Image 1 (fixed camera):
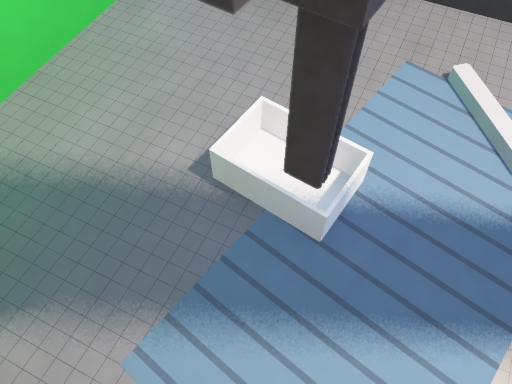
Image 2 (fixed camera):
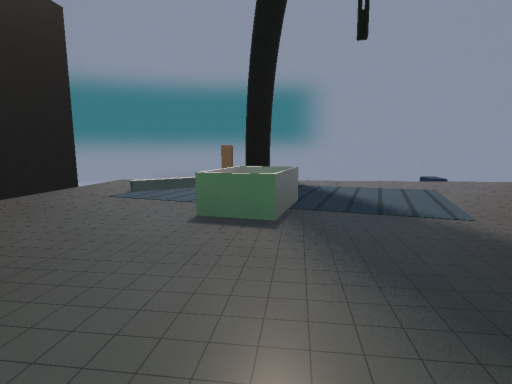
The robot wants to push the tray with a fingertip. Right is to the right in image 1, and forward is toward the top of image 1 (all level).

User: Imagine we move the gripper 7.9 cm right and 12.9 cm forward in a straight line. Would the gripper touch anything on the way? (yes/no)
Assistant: no
